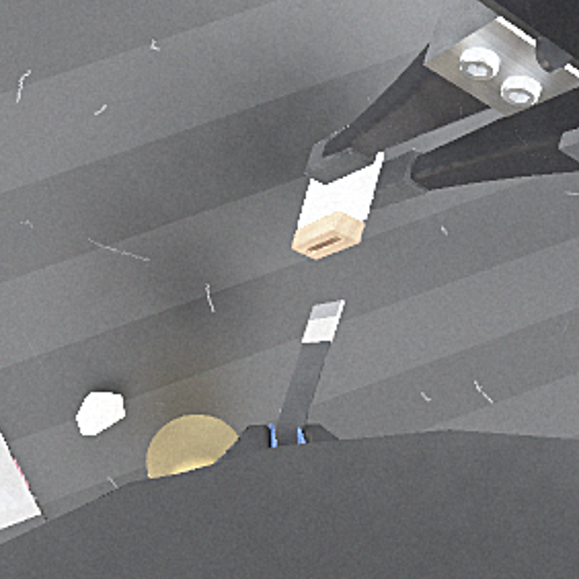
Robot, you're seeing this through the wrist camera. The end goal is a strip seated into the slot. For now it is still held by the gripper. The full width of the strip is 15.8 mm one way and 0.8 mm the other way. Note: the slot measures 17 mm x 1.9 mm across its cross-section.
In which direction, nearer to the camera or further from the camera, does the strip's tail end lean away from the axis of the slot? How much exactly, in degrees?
2° further
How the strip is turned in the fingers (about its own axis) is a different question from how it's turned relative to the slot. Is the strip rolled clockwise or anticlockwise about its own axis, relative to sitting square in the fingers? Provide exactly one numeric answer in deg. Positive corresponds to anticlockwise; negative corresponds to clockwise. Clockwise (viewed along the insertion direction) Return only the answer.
-21
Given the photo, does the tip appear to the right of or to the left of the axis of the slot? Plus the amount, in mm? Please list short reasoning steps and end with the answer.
Tip at (328,303), slot at (323,245)
Gap along the axis ≈ 15.1 mm
Pushed straight in, it lands at (344,246)
Its miss has a component of 20.5 px to the right
Scale that way ≈ 3.99 px/mm
Offset = 20.5 / 3.99 = 5.1 mm
Answer: 5.1 mm right
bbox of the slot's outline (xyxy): [305, 237, 343, 253]
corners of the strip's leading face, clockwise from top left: (313,305), (341,300), (344,301), (316,306)
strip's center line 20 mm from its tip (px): (304,380)
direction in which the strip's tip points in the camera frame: [0.30, -0.95, 0.04]
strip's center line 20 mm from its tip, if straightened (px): (306,381)
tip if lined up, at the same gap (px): (307,301)
